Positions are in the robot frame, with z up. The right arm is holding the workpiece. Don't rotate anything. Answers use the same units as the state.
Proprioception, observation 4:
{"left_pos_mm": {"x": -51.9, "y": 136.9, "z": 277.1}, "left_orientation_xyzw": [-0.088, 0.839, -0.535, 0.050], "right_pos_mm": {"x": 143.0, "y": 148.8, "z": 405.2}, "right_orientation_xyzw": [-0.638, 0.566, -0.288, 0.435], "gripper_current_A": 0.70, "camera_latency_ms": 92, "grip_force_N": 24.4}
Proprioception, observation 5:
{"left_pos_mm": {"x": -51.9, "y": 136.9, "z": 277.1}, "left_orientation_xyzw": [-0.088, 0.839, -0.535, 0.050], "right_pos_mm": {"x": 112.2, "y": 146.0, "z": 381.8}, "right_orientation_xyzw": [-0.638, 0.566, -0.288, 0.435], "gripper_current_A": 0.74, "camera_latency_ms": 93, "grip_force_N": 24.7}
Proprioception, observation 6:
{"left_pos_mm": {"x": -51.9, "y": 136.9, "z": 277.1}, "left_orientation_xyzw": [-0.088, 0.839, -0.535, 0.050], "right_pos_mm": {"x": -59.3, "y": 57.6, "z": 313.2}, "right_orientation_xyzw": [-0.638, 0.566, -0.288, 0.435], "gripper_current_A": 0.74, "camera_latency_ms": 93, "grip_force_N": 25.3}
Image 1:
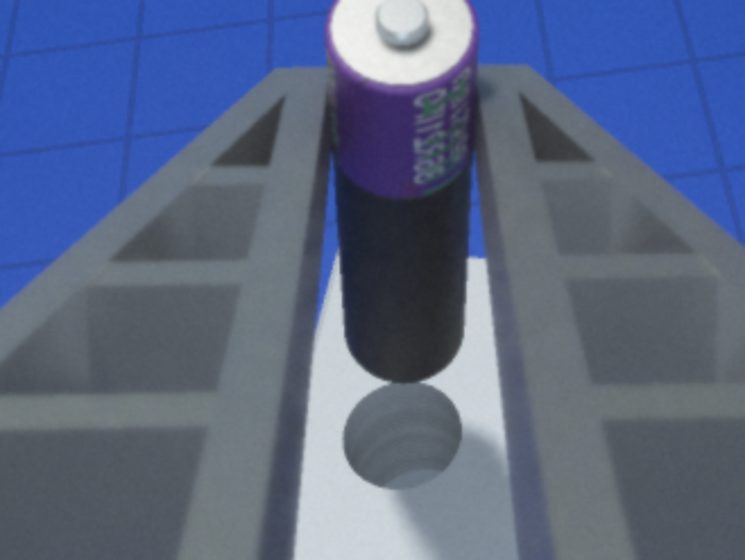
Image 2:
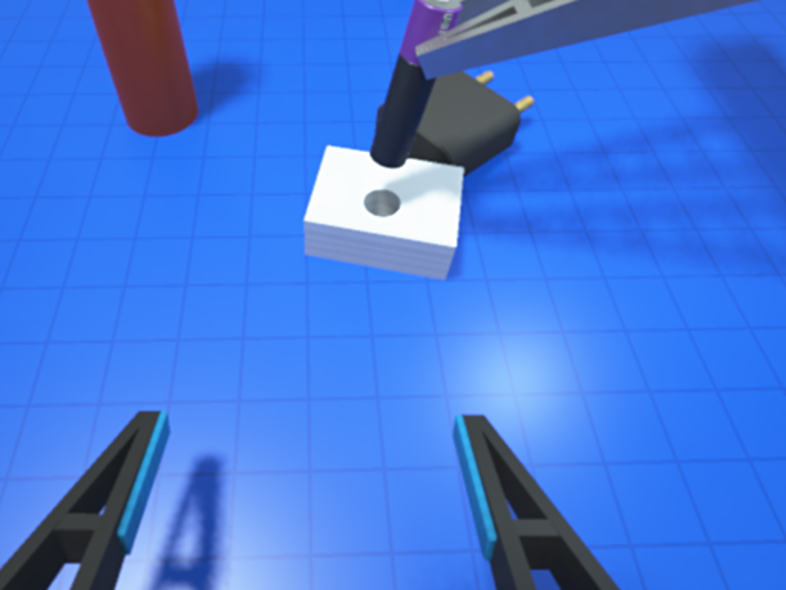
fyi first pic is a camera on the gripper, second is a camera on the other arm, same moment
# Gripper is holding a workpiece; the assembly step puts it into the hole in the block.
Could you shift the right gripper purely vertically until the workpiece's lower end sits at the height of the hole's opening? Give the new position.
{"x": -59.3, "y": 57.6, "z": 297.2}
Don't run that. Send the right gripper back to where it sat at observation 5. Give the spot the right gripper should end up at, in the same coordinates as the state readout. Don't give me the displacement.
{"x": 112.2, "y": 146.0, "z": 381.8}
